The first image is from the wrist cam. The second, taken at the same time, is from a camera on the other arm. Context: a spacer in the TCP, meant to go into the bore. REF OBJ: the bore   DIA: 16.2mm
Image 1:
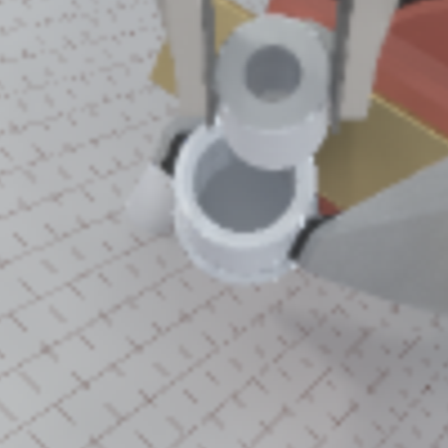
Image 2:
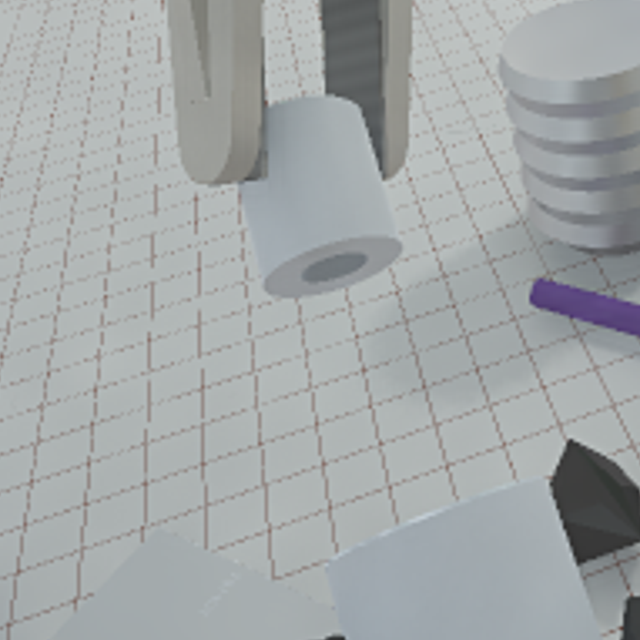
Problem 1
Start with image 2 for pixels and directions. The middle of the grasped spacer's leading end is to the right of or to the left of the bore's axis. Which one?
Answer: left
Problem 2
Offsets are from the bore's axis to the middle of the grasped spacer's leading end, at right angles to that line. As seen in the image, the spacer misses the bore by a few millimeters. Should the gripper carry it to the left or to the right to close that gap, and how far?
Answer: To the right, 2.4 mm
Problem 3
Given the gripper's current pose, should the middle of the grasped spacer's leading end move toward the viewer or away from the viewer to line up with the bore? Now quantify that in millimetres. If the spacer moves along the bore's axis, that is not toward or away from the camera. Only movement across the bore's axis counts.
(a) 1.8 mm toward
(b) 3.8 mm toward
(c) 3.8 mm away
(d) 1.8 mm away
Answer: c
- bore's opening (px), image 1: [244, 179]
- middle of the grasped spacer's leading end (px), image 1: [275, 116]
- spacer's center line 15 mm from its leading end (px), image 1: [272, 77]
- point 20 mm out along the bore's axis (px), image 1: [243, 140]
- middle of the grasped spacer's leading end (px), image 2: [334, 267]
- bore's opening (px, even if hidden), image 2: [437, 518]
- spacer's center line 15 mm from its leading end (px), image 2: [298, 139]
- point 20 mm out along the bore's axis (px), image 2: [376, 324]
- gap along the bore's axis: 25.9 mm
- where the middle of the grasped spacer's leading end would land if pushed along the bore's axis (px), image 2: [412, 525]
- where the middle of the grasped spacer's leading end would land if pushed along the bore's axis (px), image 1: [272, 170]
